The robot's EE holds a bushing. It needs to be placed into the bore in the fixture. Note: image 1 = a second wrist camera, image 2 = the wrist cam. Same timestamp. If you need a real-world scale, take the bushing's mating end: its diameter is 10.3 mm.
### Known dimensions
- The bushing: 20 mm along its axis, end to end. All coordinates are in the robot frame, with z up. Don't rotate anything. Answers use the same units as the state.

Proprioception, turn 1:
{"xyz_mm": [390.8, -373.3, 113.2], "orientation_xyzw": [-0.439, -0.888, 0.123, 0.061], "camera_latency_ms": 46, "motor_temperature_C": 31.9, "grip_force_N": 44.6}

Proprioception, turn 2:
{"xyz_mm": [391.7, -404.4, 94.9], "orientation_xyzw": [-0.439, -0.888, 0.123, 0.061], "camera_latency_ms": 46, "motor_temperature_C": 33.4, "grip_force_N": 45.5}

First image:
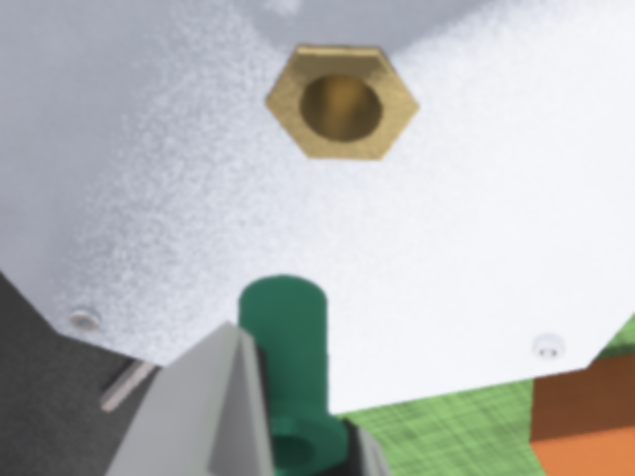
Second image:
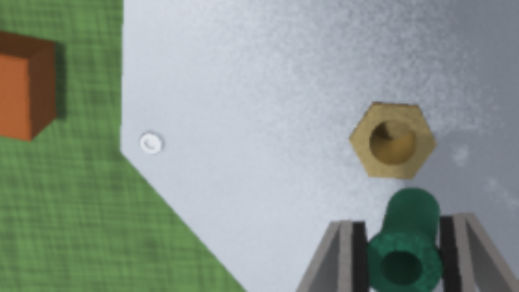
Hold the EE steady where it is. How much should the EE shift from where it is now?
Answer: [0.0, 0.0, 0.0]
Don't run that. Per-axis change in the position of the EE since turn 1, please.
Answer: [0.9, -31.1, -18.3]
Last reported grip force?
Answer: 45.5 N
